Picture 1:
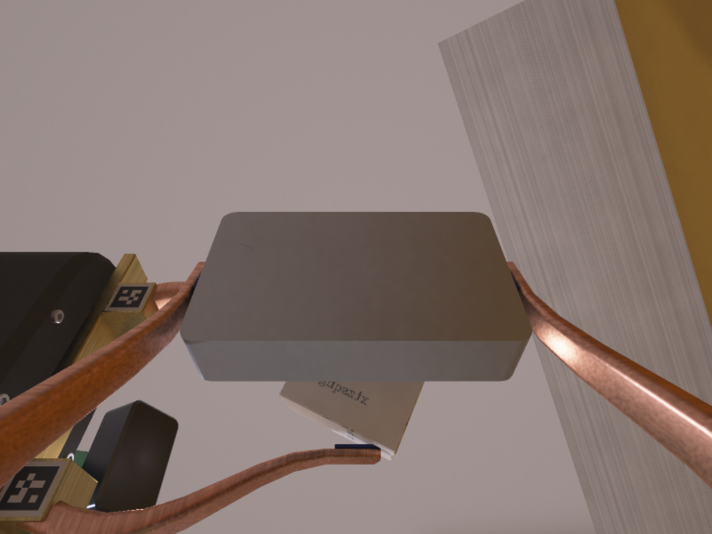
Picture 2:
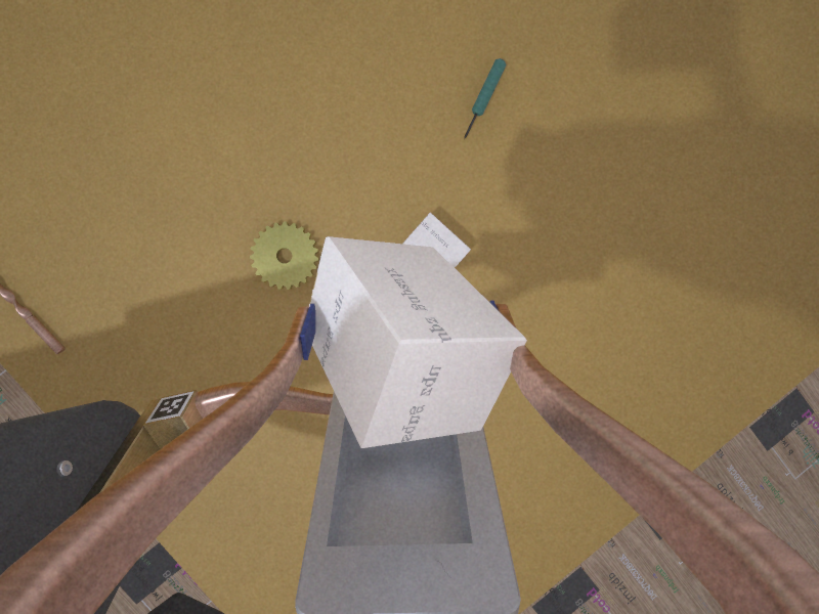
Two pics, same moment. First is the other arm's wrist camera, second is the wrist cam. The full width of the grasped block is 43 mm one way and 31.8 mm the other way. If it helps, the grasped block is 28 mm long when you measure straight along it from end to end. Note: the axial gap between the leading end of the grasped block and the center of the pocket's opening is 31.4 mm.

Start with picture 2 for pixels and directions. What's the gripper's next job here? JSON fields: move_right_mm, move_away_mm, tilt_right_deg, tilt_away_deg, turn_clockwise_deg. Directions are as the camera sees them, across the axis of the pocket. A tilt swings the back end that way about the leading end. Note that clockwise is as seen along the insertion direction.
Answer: {"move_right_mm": 2.7, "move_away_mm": -1.8, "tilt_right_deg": -18, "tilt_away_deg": 0, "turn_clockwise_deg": 26}

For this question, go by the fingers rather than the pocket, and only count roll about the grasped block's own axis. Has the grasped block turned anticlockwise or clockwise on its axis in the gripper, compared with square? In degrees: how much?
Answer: 26° anticlockwise
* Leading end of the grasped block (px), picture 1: [356, 378]
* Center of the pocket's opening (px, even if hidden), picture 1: [350, 313]
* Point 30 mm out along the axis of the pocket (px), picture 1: [351, 369]
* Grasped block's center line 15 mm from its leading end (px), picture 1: [356, 388]
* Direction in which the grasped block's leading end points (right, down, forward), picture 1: [0.00, -0.48, -0.88]
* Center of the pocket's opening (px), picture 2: [399, 469]
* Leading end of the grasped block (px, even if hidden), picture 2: [386, 377]
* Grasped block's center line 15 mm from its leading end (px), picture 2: [403, 329]
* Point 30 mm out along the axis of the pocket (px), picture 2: [397, 385]
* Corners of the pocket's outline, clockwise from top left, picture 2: [345, 414], [453, 412], [472, 543], [326, 546]
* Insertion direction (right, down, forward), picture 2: [0.01, 0.87, 0.49]
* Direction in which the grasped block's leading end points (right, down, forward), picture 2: [-0.30, 0.84, 0.46]
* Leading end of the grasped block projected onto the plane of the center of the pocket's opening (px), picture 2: [389, 465]
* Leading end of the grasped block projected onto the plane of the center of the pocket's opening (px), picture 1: [356, 320]

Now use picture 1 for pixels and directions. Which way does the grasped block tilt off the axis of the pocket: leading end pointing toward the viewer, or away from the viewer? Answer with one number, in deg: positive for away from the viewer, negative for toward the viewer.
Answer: -18

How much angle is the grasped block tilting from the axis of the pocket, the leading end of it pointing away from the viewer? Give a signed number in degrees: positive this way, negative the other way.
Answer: -18
